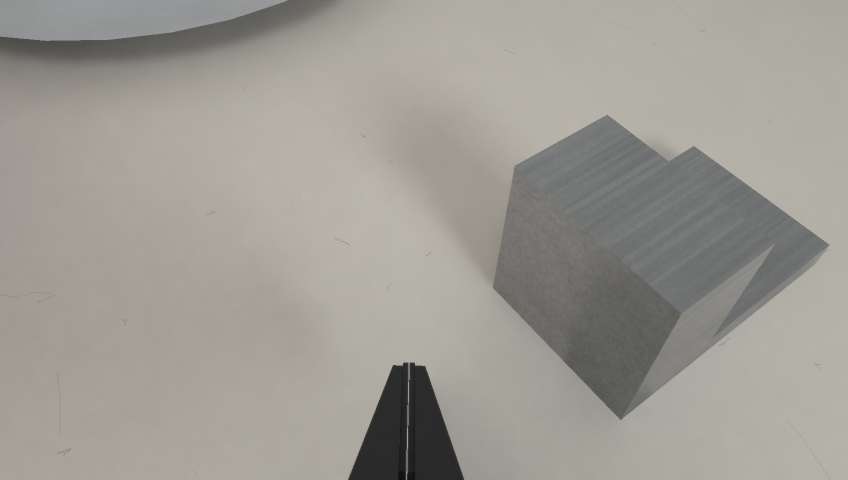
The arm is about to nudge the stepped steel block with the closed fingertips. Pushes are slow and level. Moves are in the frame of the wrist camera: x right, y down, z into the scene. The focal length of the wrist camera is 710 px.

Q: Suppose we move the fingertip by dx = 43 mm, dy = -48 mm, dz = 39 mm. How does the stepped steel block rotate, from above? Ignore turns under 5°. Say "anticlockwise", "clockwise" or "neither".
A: clockwise
